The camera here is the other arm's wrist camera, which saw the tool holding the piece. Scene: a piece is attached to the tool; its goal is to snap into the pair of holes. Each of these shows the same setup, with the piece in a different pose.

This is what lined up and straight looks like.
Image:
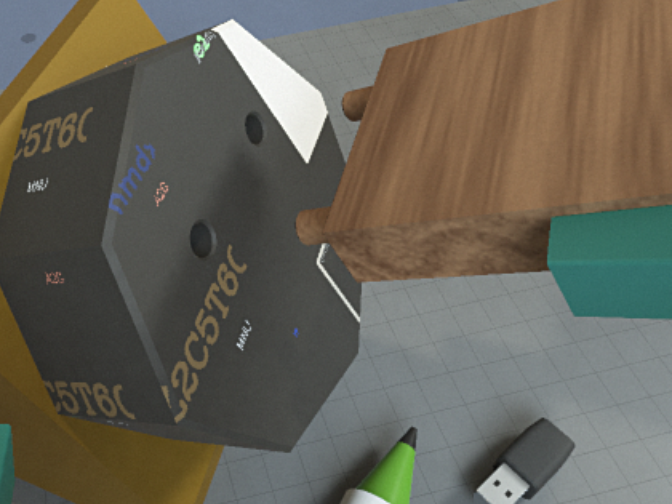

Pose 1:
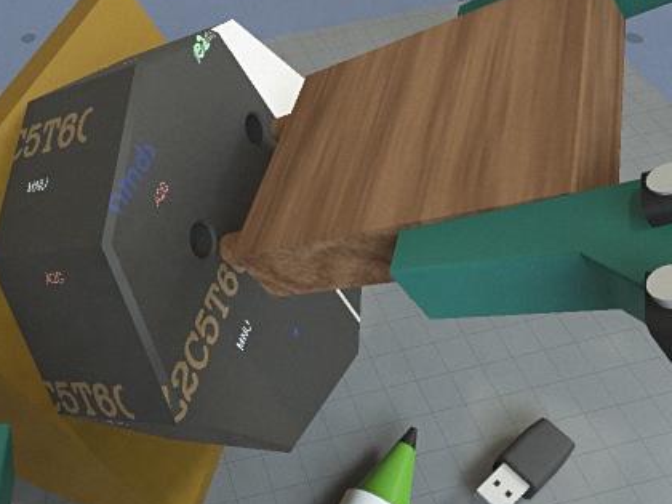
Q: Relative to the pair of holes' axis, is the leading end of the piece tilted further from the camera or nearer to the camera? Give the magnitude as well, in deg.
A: further, 5.4°
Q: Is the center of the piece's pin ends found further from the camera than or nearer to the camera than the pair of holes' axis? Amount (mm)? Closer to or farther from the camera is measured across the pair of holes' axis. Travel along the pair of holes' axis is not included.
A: further, 1.9 mm
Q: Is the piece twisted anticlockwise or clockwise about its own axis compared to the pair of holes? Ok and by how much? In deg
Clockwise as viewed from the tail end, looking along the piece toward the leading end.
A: anticlockwise, 2.1°
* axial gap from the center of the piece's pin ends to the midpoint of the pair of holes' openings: 4.8 mm

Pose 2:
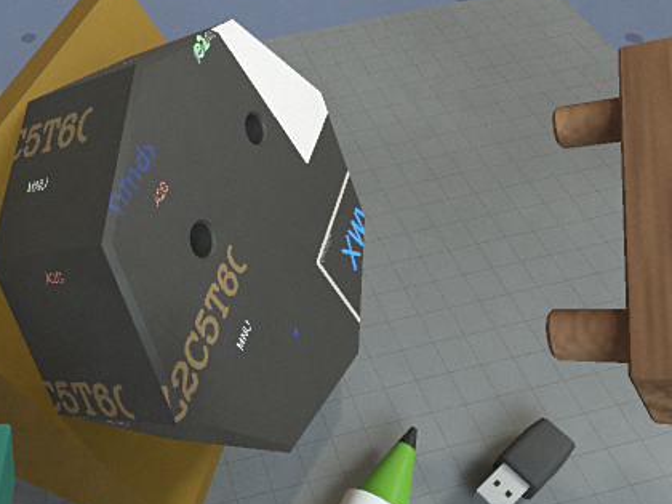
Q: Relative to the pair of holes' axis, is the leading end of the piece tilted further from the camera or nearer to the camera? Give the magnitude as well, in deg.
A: nearer, 2.1°
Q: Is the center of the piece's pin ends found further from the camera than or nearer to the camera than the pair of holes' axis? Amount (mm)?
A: nearer, 17.2 mm
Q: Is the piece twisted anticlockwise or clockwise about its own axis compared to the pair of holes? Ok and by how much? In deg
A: anticlockwise, 9.6°
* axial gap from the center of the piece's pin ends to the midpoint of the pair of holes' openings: 69.7 mm

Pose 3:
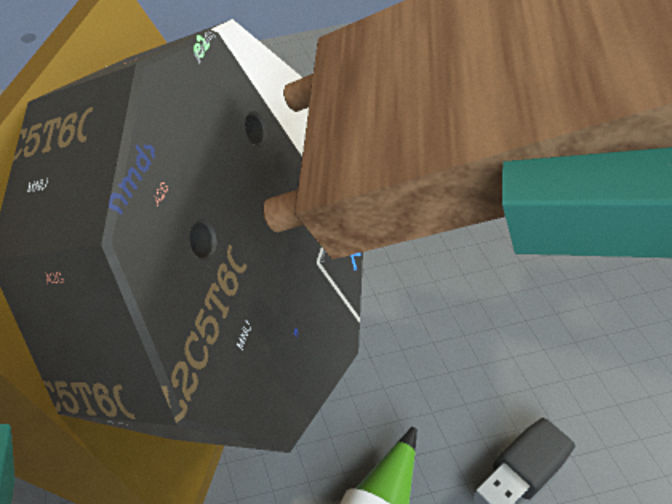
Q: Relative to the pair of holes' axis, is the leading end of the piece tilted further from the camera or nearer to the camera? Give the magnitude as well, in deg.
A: nearer, 7.2°
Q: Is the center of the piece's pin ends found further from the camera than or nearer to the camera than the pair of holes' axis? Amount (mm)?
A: nearer, 3.3 mm
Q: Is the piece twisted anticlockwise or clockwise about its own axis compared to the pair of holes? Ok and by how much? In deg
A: anticlockwise, 3.8°
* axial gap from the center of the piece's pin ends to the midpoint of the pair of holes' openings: 16.5 mm

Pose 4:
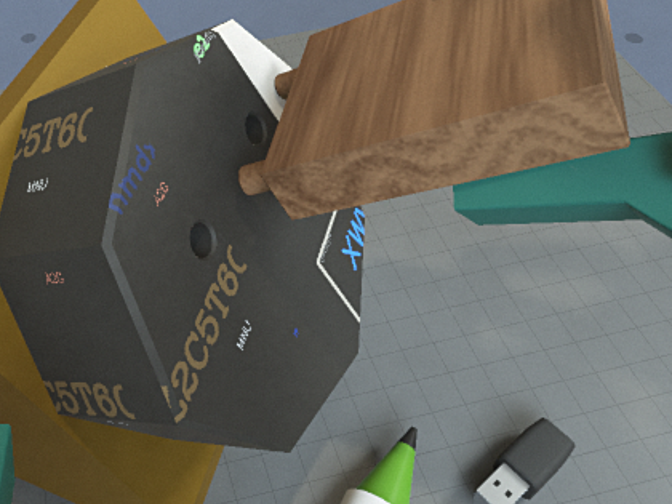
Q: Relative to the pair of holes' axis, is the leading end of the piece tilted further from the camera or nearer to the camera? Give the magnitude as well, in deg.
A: nearer, 4.9°
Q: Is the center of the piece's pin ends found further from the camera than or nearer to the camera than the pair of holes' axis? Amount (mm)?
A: further, 12.9 mm
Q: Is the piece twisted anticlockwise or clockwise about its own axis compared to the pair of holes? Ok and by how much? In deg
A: clockwise, 1.6°
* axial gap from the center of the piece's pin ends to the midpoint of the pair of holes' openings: 2.7 mm

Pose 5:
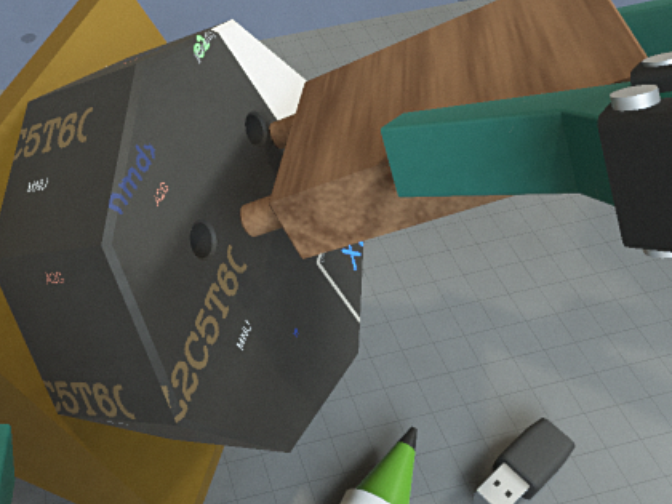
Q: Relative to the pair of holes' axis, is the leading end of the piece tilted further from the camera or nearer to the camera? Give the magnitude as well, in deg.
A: nearer, 11.6°
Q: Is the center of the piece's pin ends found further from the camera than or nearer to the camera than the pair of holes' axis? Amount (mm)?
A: further, 0.1 mm
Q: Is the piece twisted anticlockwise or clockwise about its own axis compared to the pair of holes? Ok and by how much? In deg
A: clockwise, 9.4°
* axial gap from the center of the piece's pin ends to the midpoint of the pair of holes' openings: 8.4 mm

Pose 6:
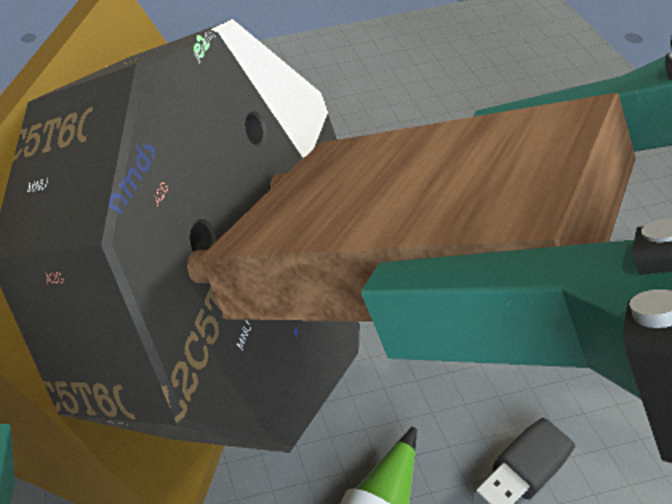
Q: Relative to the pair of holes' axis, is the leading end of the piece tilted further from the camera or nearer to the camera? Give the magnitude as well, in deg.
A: further, 1.3°
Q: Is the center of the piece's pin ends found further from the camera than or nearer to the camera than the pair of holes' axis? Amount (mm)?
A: nearer, 1.4 mm
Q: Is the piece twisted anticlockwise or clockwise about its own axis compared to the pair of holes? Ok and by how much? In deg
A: clockwise, 19.0°
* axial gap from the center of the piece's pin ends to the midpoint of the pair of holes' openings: 1.2 mm

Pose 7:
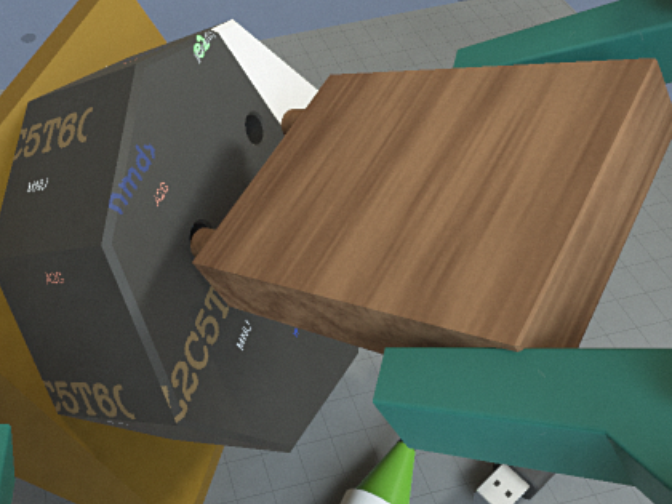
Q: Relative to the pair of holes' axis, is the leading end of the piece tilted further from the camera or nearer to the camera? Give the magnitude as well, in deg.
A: further, 12.5°
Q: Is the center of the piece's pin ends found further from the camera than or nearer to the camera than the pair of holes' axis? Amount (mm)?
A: nearer, 4.5 mm
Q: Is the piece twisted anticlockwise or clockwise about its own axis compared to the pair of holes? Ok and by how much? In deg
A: anticlockwise, 0.7°
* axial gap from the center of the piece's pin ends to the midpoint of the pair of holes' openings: 7.6 mm
